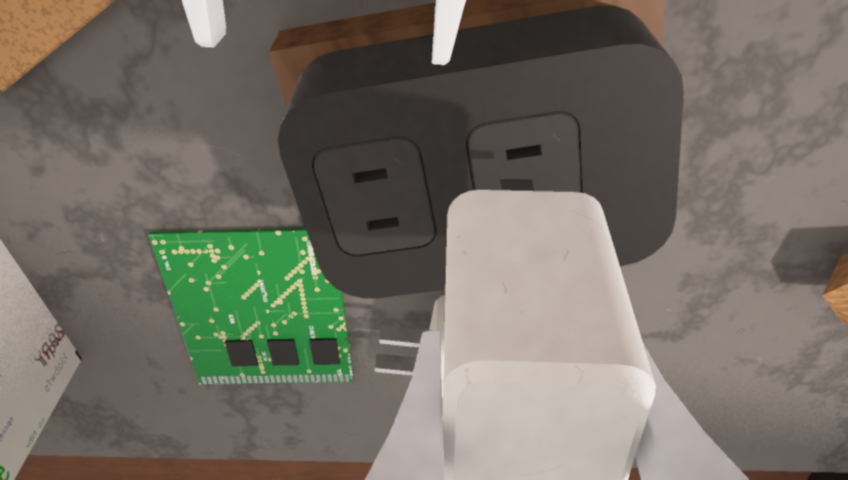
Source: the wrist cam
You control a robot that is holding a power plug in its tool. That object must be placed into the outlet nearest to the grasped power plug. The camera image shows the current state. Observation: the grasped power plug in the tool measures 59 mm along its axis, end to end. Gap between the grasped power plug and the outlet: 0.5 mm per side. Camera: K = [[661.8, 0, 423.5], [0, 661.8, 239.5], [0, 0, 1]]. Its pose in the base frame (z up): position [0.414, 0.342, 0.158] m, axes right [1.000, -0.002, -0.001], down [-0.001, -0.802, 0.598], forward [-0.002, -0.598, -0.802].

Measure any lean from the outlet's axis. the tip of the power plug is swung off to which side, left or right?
right
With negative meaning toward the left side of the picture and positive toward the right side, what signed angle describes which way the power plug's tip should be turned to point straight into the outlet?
-2°
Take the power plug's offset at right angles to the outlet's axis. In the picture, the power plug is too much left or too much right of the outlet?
Too much left
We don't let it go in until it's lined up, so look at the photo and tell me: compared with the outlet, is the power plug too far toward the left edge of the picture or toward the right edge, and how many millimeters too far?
Toward the left edge, 4.0 mm
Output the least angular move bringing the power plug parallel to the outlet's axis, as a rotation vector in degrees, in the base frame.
[0, 2, 0]
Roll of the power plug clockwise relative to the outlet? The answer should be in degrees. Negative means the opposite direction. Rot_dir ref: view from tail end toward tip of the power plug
10
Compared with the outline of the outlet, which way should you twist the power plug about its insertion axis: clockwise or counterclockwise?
Twist it counterclockwise.
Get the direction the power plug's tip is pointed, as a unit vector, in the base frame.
[0.04, 0.01, -1.00]
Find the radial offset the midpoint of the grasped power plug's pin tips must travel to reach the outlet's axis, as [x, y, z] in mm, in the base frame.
[3.6, 2.0, 0.0]
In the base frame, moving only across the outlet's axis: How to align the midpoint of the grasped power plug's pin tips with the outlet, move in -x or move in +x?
+x
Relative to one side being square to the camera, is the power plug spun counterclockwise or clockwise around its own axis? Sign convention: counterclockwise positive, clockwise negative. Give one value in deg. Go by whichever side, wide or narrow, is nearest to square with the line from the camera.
-10
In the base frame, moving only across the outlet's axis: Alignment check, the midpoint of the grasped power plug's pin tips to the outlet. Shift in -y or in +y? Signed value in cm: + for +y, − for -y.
0.20
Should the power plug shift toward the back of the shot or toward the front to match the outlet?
Toward the front
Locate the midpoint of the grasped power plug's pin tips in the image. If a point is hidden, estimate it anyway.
(513, 207)
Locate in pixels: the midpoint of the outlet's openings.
(526, 178)
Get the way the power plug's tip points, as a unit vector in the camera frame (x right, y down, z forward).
[0.04, -0.60, 0.80]
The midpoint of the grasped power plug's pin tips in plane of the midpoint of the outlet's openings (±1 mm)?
No
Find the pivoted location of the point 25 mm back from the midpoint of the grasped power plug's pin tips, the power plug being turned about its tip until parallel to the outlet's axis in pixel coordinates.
(528, 287)
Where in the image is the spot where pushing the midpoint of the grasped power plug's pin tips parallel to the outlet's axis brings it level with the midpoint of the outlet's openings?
(509, 186)
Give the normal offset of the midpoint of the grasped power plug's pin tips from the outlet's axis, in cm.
0.41
